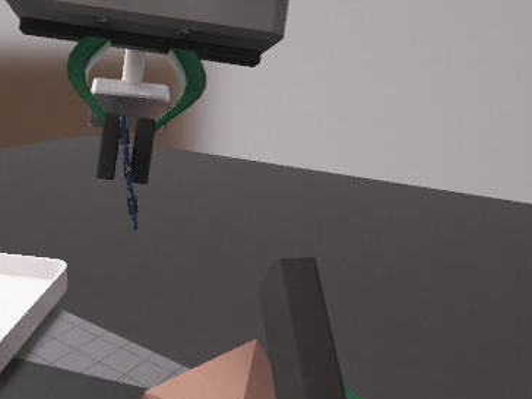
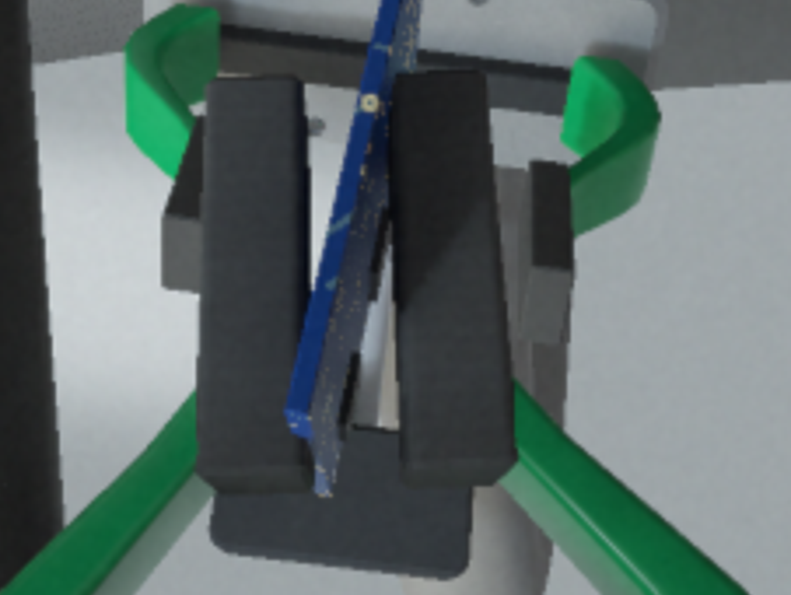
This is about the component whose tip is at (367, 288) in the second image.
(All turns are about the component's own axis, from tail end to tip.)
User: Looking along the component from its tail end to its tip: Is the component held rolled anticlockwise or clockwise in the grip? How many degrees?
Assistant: 14.5° clockwise

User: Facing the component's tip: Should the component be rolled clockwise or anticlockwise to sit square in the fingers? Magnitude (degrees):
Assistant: 14.5° clockwise

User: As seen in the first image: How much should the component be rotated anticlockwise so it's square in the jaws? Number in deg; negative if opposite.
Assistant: -14.5
